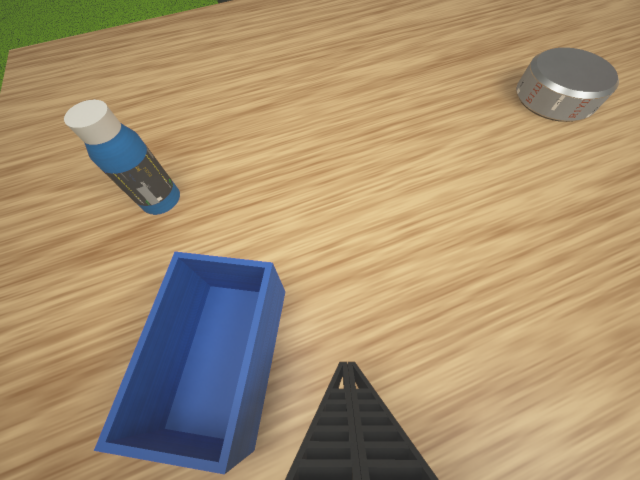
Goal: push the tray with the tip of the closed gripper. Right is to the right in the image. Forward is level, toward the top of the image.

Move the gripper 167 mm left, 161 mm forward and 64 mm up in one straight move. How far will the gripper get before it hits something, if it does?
All the way
